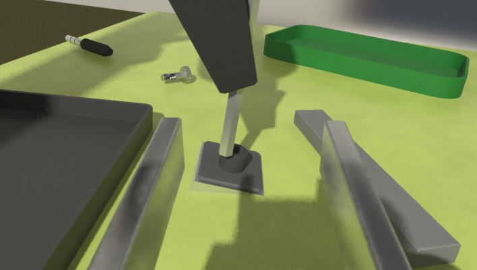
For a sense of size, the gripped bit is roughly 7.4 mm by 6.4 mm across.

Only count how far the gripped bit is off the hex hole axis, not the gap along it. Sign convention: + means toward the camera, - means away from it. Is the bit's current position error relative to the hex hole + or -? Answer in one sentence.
The error is +.

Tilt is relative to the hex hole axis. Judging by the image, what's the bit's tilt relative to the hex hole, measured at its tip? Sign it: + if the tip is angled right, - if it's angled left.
5°

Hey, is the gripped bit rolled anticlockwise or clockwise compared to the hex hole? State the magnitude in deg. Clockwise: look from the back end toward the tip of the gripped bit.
Hard to tell from this view: probably between 18° clockwise and 14° anticlockwise. I'd look again from closer, or from another side.

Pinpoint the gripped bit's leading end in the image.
[225, 153]

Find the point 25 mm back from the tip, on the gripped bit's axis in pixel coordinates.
[233, 108]

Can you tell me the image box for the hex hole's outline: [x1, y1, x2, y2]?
[229, 145, 242, 153]

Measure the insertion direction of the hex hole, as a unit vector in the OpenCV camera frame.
[-0.25, 0.89, 0.37]

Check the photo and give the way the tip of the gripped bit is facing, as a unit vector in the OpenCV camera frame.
[-0.17, 0.91, 0.38]

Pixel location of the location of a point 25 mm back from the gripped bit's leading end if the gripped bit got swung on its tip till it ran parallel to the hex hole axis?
[237, 108]

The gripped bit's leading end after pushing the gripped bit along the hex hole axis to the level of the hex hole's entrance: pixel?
[224, 156]

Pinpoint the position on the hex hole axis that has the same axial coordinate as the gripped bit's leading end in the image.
[236, 147]
